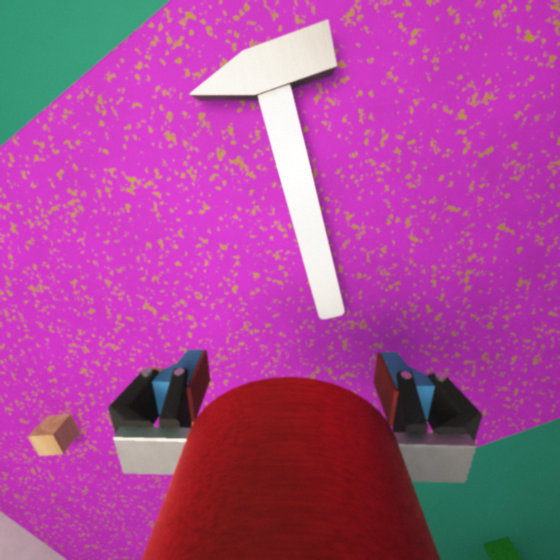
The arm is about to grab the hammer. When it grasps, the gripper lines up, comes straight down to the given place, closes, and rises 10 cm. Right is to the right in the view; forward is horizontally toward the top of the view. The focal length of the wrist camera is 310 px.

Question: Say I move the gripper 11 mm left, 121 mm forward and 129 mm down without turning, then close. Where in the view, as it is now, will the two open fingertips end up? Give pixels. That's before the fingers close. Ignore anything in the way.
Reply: (222, 131) and (336, 130)

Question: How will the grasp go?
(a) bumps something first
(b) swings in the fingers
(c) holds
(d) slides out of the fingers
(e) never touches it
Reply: c

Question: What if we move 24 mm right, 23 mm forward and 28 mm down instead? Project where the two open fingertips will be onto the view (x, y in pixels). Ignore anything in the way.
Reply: (258, 304) and (410, 305)

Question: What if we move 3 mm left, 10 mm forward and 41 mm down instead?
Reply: (218, 313) and (355, 314)
